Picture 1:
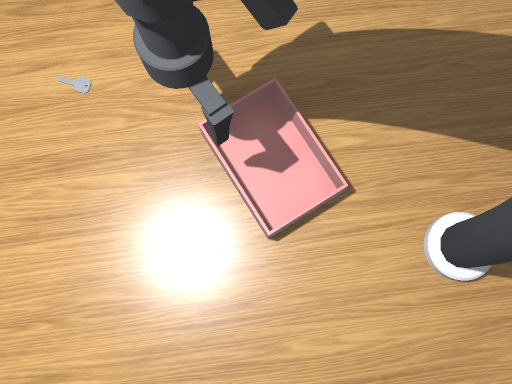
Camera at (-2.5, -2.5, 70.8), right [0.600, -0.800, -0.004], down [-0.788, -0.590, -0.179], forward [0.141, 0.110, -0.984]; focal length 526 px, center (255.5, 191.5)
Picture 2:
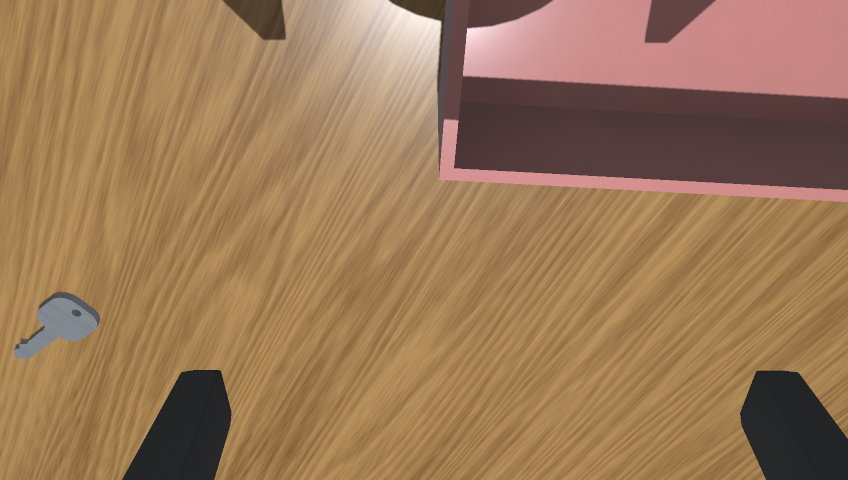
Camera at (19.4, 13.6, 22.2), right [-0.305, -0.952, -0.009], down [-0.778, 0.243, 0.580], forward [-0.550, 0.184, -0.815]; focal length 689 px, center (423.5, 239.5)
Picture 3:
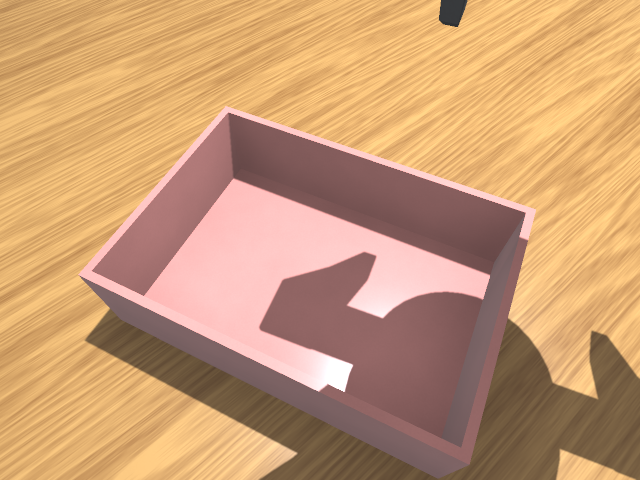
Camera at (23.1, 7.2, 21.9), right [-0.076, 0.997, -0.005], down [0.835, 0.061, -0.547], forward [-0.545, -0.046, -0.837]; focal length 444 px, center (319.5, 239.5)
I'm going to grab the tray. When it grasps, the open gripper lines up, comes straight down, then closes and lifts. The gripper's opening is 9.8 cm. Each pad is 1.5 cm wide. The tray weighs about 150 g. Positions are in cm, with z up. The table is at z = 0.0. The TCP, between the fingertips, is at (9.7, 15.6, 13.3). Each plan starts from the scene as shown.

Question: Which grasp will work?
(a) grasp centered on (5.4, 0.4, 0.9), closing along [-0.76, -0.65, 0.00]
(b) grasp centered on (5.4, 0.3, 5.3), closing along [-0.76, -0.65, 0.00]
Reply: (a)

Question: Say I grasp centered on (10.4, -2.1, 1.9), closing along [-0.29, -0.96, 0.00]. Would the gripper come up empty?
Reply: No.

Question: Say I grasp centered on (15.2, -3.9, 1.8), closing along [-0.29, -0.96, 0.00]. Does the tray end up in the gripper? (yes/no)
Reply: no

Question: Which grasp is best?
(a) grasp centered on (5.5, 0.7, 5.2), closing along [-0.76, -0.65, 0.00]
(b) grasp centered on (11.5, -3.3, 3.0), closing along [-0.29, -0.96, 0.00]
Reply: (b)

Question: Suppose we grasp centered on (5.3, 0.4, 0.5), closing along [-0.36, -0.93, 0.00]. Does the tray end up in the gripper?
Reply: Yes

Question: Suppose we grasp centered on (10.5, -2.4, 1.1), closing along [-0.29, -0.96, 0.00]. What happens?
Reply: It's held firmly, and lifts cleanly.

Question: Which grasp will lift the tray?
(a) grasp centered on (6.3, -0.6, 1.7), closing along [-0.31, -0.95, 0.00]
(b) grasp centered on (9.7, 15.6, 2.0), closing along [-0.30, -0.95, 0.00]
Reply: (a)
